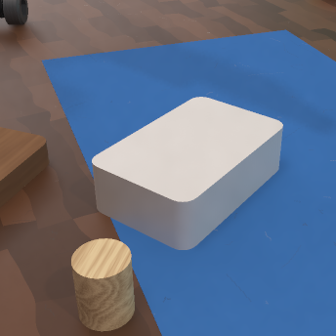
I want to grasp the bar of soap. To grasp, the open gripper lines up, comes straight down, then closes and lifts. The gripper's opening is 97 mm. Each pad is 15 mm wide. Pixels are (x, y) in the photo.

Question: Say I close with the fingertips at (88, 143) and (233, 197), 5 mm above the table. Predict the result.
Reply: A finger hits the bar of soap on the way in.
